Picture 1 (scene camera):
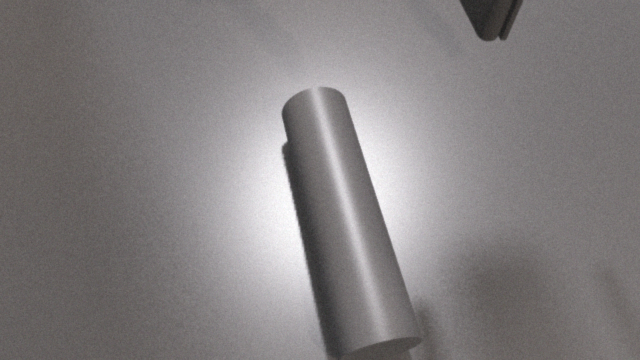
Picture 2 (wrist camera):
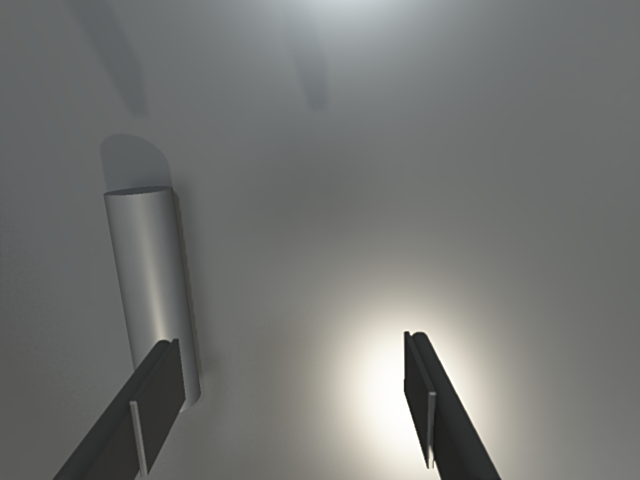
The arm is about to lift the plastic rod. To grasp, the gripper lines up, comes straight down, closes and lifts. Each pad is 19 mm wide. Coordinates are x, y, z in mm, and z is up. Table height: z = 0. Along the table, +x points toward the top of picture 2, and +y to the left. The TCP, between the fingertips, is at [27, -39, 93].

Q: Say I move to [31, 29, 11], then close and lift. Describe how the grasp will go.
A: It's held firmly, and lifts cleanly.

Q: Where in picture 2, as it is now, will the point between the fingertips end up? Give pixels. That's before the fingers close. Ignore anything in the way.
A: [155, 265]
